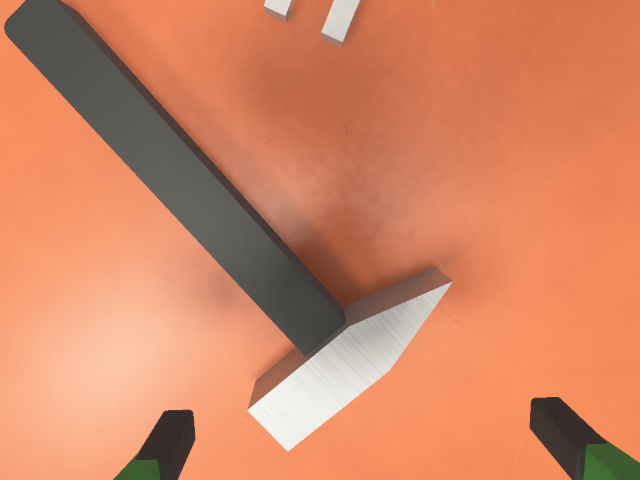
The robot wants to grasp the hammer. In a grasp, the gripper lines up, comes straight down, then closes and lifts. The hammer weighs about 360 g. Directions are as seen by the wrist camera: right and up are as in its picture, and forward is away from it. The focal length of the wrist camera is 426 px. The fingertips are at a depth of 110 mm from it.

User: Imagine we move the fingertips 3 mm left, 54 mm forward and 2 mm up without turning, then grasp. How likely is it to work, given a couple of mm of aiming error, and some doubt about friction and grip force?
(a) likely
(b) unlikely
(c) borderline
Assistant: c

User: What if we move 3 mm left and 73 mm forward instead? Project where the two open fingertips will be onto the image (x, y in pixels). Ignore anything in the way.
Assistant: (237, 351) and (438, 344)

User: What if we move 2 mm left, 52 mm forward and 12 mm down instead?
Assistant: (229, 395) and (455, 388)

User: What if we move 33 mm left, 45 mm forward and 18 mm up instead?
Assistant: (139, 322) and (376, 314)

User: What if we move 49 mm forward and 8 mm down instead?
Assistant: (233, 389) and (464, 381)

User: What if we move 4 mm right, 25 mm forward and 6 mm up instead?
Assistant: (230, 370) and (503, 361)

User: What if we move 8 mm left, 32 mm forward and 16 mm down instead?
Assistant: (198, 430) and (456, 421)
